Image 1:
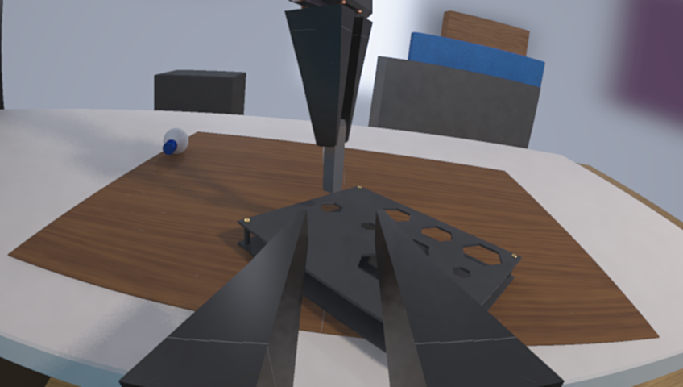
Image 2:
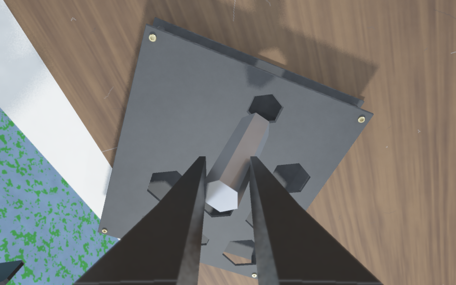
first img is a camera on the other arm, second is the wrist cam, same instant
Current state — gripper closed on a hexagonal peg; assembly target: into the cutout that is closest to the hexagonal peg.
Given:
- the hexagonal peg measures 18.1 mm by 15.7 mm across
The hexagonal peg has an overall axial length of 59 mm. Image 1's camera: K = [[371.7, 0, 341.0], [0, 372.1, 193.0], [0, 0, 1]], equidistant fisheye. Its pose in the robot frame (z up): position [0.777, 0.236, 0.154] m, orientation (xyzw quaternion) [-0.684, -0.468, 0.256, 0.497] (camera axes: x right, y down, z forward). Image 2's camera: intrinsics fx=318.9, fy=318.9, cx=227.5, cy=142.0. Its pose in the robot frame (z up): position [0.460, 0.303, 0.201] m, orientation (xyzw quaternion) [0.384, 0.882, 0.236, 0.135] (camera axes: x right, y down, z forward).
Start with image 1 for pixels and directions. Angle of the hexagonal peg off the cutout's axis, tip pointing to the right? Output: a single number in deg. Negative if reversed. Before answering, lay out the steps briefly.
Tip at [331, 187]
30 mm back along its center line: [333, 156]
If it were straight, that would be at [335, 152]
The difference has a component of 2.0 px to the left
At about 1.26 px/mm, that's 2.0 / 1.26 = 1.6 mm
Its tail end leans asin(1.6 / 30) = 3° that way, so its tip points to the right
Answer: 3
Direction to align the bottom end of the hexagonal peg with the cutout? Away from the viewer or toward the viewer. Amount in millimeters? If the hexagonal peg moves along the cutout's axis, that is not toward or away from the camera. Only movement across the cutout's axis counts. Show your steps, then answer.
Image 1: tip at [331, 187], cutout at [331, 207]
Image 2: tip at [255, 126], cutout at [265, 109]
Let g be the gap along the axis, d the offset away from image 1's camera, and s the offset to the right in image 1
s ≈ -1.4 mm
In image 1 it looks 16.5 mm out along the axis: 0.91 g + 0.41 d = 16.5
In image 2 it looks -6.4 mm across the axis (right is positive): 0.97 d + 0.22 s = -6.4
Solving: g = 21.0 mm, d = -6.3 mm
Answer: 6.3 mm away
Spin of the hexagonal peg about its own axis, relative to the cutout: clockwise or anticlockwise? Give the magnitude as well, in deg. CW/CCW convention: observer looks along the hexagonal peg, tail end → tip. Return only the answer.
21° anticlockwise
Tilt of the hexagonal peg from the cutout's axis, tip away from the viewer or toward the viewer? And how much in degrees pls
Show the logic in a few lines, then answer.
If it were straight, the hexagonal peg would be seen about 69° from end-on
It's seen about 54° from end-on
Its tail end leans 69 - 54 = 15° toward the viewer, so its tip points away from the viewer
Answer: 15° away
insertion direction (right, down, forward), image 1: [-0.11, 0.92, 0.37]
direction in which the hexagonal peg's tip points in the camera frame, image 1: [-0.05, 0.79, 0.61]
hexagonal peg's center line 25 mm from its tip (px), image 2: [242, 151]
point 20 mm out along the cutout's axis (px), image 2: [266, 124]
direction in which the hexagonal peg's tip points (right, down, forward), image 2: [0.32, -0.53, 0.78]
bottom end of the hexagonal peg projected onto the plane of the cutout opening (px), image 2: [254, 110]
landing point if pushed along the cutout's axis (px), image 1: [329, 209]
